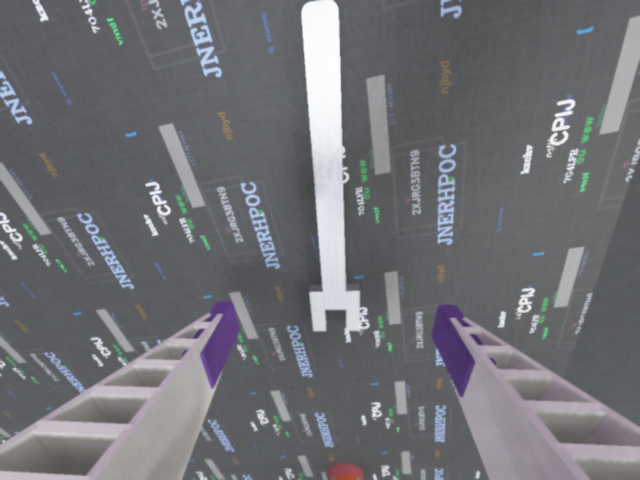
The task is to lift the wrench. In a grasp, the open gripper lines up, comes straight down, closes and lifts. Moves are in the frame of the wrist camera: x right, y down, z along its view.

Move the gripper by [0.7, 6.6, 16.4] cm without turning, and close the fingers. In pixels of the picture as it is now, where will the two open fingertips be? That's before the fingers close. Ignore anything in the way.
[289, 329] and [373, 331]

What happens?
It swings in the fingers, since they grip too far from its center of mass.

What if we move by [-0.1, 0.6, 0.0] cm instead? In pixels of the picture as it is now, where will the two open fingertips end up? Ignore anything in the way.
[234, 328] and [431, 332]

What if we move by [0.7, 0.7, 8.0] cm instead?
[277, 295] and [396, 296]

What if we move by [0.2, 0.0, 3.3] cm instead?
[257, 300] and [412, 303]

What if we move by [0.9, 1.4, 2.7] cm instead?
[266, 325] and [428, 329]

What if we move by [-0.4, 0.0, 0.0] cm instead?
[229, 317] and [426, 320]

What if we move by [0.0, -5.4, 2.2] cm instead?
[249, 216] and [415, 215]

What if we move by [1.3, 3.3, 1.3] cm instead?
[267, 368] and [446, 373]

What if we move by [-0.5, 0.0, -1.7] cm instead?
[213, 329] and [442, 334]
